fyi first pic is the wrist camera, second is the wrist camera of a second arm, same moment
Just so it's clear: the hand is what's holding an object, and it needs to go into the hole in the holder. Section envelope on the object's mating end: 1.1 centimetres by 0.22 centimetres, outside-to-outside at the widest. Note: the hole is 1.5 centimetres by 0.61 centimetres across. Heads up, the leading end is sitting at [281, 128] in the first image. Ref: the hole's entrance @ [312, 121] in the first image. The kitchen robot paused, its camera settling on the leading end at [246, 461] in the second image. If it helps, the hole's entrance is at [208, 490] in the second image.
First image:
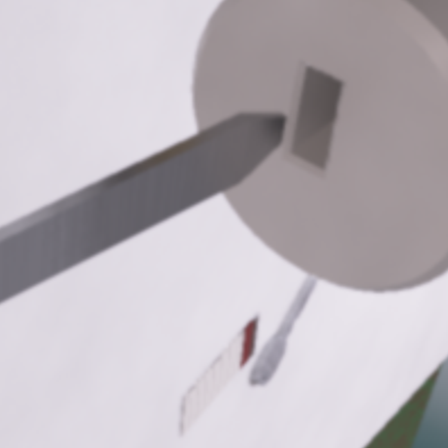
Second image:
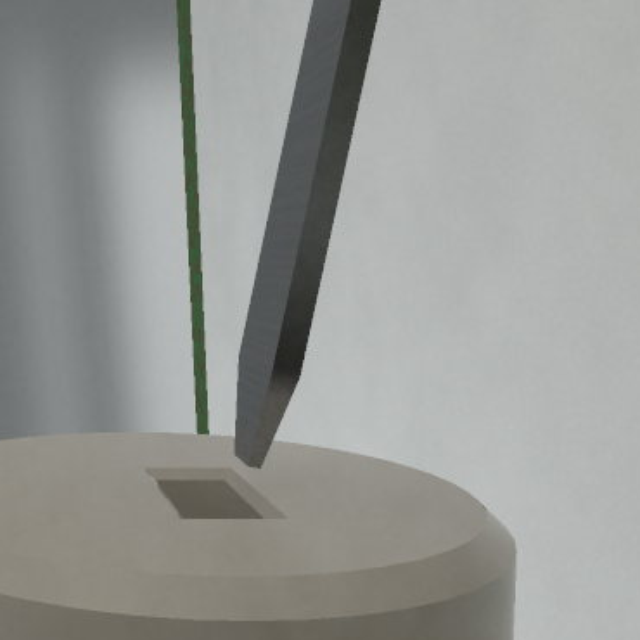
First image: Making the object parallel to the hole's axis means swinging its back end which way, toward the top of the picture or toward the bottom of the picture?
Down
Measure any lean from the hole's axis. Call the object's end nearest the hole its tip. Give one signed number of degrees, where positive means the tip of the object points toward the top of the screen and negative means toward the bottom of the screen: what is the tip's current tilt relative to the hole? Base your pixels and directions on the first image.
-9
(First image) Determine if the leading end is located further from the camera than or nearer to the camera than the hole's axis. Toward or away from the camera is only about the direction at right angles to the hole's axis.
Further
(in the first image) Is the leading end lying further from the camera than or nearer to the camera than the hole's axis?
Further
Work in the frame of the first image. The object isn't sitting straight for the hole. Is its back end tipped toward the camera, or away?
Away
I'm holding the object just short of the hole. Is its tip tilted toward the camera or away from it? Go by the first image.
Toward the camera.
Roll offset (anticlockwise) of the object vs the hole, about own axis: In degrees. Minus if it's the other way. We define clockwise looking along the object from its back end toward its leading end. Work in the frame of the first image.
-1
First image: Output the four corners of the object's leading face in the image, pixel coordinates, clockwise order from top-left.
[281, 112], [287, 116], [281, 143], [276, 139]
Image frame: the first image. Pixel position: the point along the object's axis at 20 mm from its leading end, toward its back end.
[176, 179]
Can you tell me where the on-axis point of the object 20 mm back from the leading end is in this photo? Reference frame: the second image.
[298, 220]
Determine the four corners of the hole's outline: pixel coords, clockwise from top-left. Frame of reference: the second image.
[155, 470], [223, 470], [273, 515], [189, 515]
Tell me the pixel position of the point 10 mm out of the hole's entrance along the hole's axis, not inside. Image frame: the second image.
[210, 366]
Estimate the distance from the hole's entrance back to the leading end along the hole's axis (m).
0.0020 m
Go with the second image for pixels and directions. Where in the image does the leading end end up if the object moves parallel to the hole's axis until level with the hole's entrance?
[246, 485]
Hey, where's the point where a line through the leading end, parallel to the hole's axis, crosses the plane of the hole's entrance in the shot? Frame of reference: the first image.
[289, 122]
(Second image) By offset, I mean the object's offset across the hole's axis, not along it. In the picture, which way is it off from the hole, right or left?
right
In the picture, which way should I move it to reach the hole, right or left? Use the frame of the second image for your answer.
left
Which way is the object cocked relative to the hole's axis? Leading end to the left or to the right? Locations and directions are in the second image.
Left
